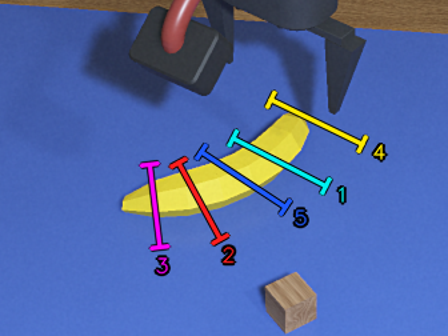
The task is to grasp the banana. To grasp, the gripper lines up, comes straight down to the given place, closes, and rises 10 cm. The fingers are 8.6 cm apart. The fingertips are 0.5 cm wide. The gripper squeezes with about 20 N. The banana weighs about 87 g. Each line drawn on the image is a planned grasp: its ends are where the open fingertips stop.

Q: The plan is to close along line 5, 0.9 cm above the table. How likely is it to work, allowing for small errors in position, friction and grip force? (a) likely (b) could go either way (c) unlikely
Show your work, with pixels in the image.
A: Open fingertips: [201, 151] and [285, 207]
Way in: clear.
The fingers overlap it by 1.9 cm from their tips.
Width at the pads: 3.3 cm
Once gripped, the pads press on it about 10° from head-on.
Weight: about 87 g
Center of mass: [235, 169], 0.7 cm horizontally from the middle of where it's gripped
The pads can hold that.
Answer: a
